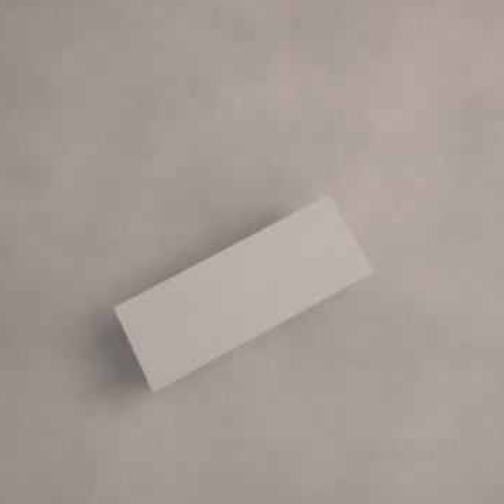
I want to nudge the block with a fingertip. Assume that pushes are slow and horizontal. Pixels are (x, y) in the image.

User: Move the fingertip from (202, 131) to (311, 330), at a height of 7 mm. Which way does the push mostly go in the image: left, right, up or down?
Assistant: down

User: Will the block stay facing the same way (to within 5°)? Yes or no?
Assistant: No
